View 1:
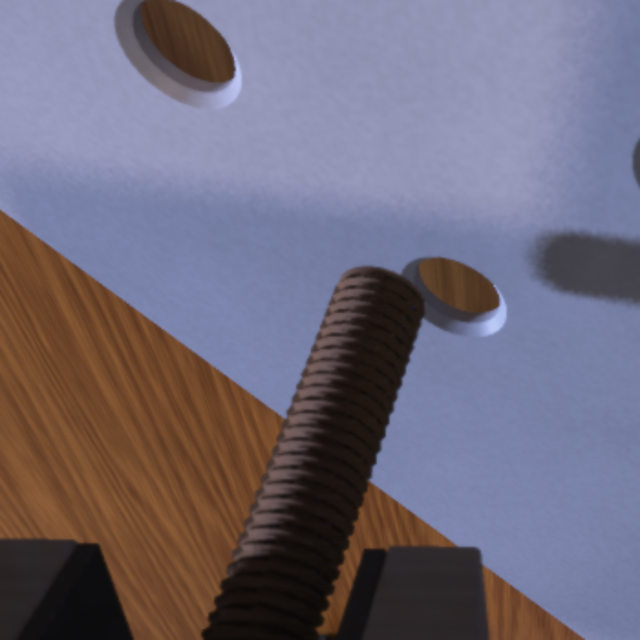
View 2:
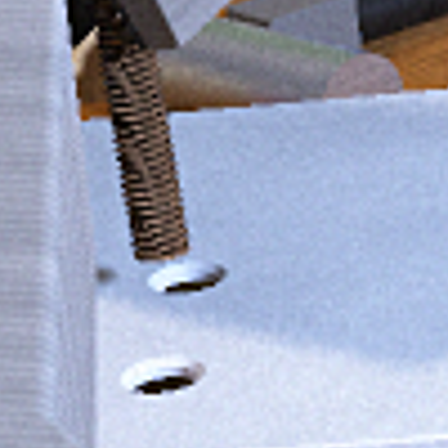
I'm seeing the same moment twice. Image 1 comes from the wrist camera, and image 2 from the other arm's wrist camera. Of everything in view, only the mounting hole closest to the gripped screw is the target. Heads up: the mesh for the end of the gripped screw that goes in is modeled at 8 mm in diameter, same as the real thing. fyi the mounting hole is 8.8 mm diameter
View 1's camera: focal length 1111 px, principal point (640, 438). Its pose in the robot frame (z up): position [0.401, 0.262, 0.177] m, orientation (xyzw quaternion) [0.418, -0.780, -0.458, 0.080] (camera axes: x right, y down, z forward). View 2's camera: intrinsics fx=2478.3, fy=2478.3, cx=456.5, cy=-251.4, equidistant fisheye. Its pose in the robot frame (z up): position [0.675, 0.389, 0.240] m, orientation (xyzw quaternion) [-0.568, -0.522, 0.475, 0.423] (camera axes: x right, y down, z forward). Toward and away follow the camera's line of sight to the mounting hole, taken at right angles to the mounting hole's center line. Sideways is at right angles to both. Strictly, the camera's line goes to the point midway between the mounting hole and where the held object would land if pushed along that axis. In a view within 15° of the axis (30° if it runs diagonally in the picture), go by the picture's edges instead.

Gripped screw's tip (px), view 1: (382, 294)
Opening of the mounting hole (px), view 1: (453, 298)
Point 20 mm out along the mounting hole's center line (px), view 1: (370, 465)
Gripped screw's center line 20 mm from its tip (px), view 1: (313, 489)
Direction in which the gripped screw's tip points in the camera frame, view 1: [0.15, -0.83, 0.54]
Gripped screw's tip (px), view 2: (162, 254)
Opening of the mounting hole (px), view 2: (187, 277)
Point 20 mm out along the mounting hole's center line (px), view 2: (167, 140)
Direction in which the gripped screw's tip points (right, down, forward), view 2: [0.15, 0.99, 0.08]
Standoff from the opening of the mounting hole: 6 mm
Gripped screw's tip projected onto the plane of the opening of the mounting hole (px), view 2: (169, 298)
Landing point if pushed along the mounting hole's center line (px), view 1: (410, 243)
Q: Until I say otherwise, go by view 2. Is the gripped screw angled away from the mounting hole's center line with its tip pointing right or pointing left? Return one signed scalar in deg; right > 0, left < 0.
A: 2
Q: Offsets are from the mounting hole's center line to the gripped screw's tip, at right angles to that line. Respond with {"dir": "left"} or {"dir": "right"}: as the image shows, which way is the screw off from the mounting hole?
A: {"dir": "left"}
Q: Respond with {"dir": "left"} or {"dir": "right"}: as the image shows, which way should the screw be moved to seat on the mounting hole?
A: {"dir": "right"}
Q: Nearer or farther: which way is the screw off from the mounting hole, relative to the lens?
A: Nearer
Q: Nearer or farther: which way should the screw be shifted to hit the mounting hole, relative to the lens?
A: Farther
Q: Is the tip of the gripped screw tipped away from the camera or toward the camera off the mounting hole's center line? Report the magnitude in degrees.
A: 7° toward
